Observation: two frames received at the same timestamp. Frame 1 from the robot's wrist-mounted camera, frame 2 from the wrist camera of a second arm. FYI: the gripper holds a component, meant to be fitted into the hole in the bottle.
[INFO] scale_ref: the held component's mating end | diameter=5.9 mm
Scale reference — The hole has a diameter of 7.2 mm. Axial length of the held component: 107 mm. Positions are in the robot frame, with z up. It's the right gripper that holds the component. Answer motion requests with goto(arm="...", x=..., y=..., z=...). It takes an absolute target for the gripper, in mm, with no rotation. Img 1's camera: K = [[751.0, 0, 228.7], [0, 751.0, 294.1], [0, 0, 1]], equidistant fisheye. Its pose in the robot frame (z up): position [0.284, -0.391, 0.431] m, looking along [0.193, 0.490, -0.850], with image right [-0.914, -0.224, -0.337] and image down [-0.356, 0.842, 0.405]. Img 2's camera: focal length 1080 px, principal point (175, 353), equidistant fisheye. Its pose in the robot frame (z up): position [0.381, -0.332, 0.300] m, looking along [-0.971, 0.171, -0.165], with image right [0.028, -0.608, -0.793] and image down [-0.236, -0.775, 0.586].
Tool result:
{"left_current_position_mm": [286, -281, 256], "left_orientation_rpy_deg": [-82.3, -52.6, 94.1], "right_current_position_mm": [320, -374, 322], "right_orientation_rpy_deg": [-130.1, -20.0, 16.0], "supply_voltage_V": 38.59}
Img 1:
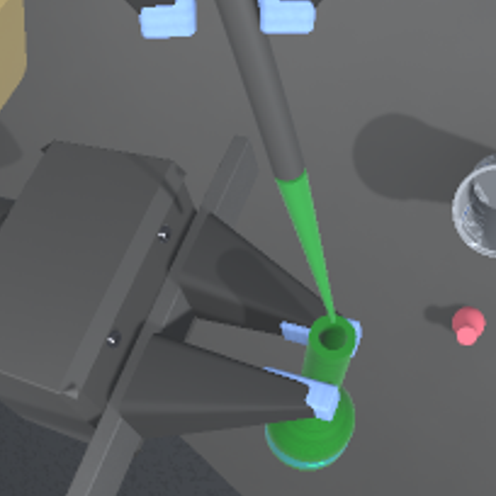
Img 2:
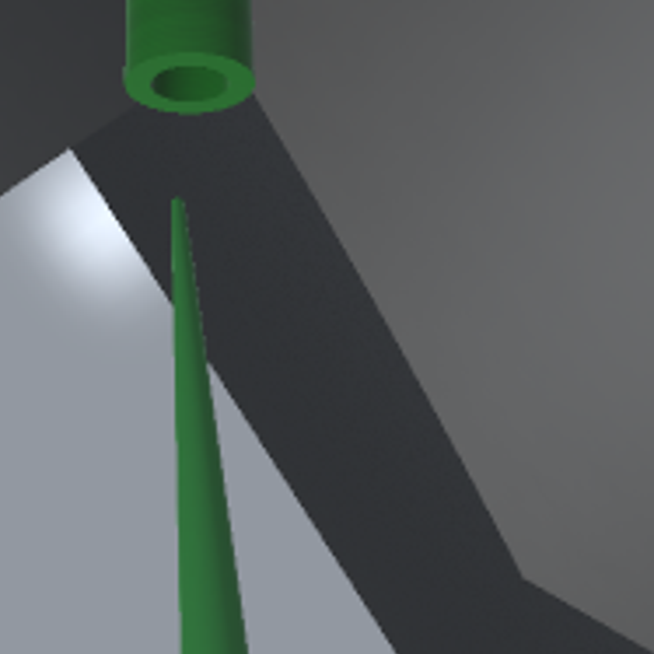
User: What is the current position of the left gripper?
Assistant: [286, -281, 256]
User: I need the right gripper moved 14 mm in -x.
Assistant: goto(arm="right", x=306, y=-374, z=322)
